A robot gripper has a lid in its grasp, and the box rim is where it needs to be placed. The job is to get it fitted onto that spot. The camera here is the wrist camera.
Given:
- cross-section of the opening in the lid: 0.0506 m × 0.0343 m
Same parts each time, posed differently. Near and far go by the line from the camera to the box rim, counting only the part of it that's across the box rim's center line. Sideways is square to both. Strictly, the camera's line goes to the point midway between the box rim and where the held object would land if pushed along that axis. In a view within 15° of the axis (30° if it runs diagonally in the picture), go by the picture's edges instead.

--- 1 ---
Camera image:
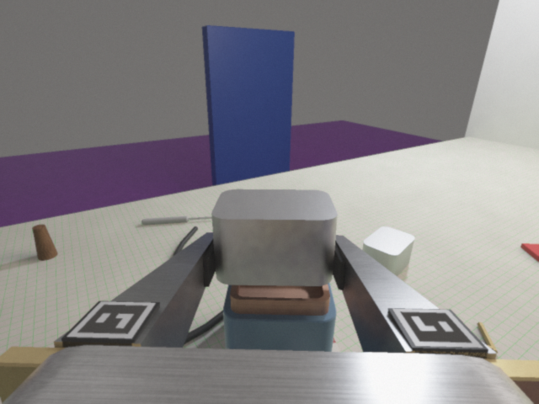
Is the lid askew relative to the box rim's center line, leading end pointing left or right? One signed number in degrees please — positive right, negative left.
1
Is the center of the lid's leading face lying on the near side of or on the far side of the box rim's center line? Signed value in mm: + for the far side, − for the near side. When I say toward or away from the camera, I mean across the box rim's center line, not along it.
-0.7
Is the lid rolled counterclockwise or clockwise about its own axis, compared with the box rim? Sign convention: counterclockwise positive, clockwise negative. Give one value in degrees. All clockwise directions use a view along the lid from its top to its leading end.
0
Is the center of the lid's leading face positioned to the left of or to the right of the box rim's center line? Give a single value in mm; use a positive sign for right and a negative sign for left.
-3.2

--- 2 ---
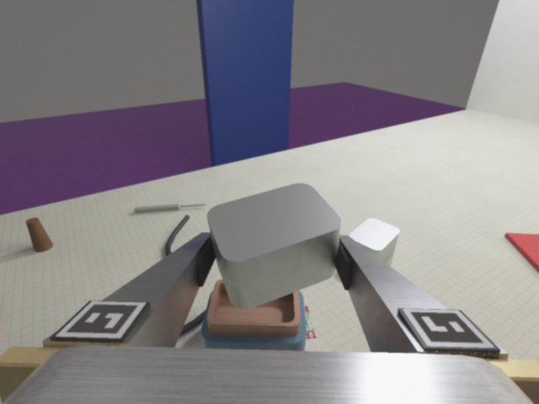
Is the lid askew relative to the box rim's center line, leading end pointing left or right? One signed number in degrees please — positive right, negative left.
3
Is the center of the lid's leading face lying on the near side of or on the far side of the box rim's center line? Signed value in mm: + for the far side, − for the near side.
0.7
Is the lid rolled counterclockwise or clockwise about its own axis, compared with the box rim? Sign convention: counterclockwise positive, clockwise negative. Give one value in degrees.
23
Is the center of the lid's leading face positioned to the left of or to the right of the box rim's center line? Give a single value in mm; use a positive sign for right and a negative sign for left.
10.6

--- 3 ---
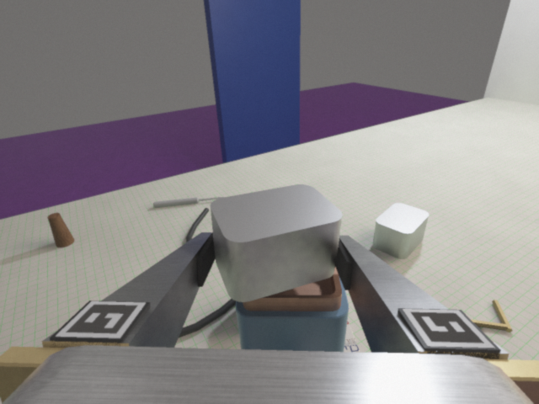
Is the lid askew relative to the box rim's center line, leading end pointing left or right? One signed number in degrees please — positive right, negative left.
-3
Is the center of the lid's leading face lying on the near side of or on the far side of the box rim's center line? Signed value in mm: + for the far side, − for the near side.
0.5
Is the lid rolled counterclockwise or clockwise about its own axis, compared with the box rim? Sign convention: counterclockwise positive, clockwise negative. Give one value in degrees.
24
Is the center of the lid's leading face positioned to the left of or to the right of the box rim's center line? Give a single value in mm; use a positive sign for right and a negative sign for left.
-8.7

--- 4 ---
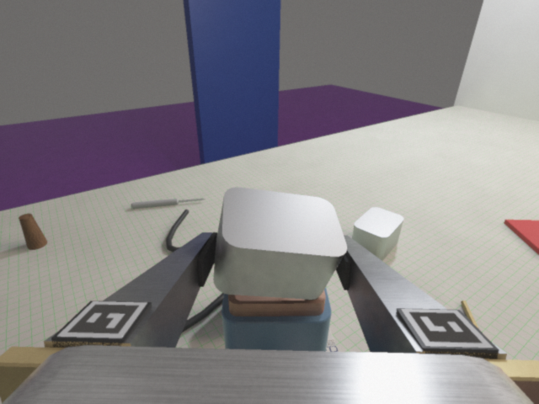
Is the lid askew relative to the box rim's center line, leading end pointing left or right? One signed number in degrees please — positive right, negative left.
-13
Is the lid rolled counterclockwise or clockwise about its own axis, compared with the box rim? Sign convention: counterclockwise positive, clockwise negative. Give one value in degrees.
5
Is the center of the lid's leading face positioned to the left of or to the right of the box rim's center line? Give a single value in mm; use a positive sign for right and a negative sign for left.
-4.4

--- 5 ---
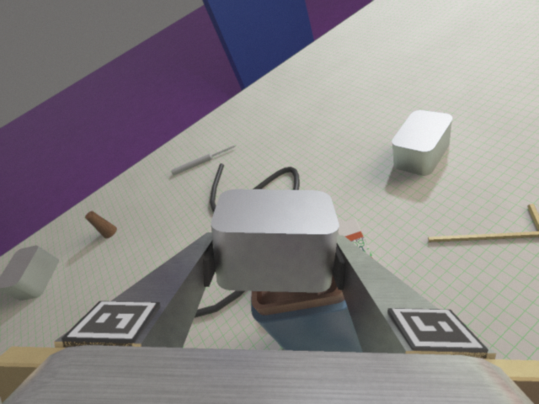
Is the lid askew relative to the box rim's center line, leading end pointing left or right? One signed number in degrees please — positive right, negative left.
-25
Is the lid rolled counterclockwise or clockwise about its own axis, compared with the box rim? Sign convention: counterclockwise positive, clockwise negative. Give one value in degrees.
0
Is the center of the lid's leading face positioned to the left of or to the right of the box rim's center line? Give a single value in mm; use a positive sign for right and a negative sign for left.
-6.4

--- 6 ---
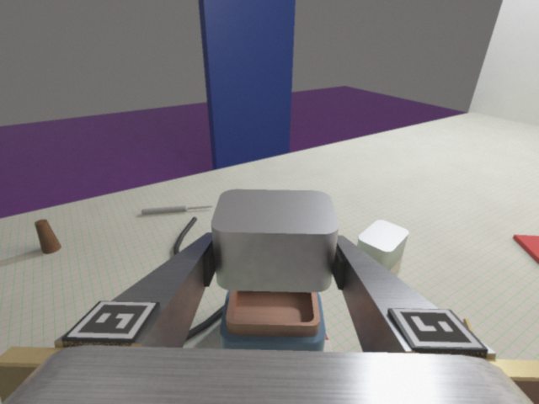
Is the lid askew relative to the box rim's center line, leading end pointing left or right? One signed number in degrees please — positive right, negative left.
0
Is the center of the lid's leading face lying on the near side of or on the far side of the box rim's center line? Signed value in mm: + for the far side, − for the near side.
0.0
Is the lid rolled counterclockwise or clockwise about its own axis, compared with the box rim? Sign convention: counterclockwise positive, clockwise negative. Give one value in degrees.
0
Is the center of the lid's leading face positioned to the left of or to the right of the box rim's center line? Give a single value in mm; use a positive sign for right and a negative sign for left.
0.0

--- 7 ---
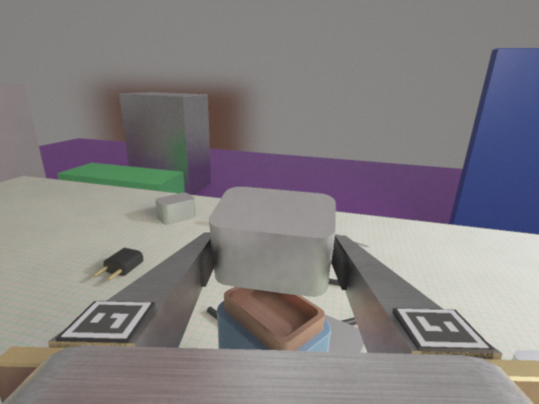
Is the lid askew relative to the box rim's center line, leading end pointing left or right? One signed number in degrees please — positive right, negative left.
1
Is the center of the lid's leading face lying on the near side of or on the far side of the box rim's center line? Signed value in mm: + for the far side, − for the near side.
2.7
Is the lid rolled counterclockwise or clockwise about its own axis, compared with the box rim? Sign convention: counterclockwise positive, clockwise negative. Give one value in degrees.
37
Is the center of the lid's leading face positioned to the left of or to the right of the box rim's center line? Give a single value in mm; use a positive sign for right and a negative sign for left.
0.1
